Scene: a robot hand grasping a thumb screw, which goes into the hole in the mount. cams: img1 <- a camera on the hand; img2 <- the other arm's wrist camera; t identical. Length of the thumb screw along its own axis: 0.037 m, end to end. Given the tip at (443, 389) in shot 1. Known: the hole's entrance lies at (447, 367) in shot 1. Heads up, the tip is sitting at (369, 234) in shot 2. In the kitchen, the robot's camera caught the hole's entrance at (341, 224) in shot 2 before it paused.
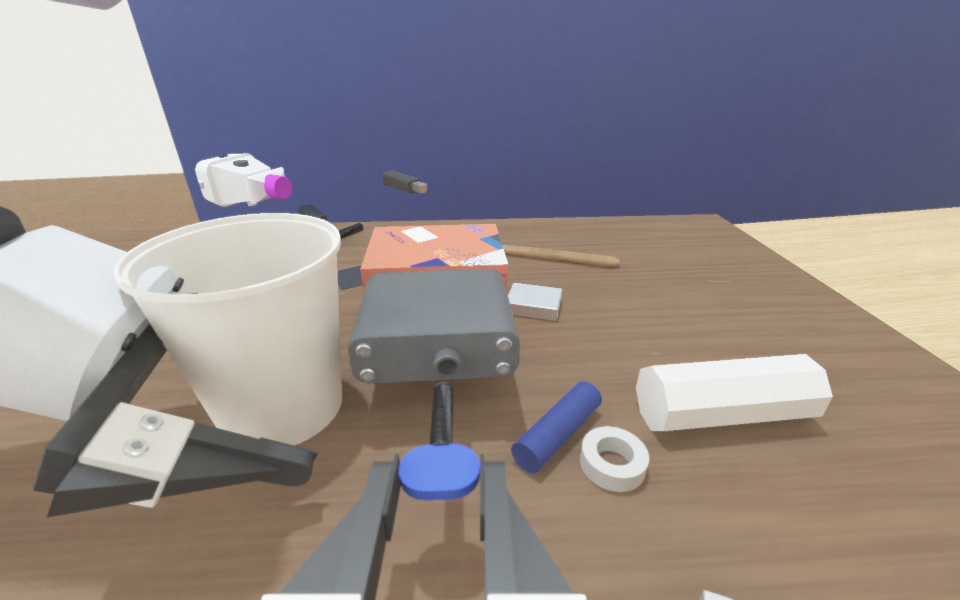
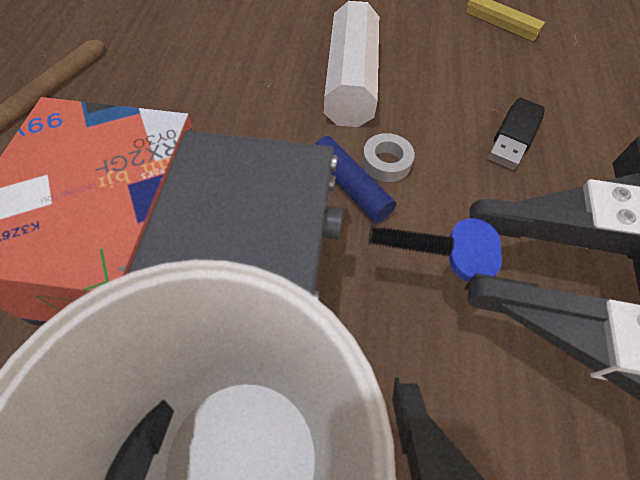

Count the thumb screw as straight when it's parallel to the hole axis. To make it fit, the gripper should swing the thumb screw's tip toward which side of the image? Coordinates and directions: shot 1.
Left
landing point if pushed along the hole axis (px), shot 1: (443, 371)
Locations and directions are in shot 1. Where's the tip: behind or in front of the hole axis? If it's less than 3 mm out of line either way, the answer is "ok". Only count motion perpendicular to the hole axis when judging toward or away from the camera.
ok
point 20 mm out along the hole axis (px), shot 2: (409, 232)
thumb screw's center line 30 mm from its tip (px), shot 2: (473, 250)
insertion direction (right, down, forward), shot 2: [-0.99, -0.12, 0.04]
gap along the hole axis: 0.86 cm
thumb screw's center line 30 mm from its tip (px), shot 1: (439, 470)
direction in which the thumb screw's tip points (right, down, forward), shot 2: [-0.99, -0.15, 0.07]
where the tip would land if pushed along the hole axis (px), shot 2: (340, 231)
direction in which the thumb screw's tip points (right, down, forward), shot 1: [-0.04, -0.49, 0.87]
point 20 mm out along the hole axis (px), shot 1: (449, 412)
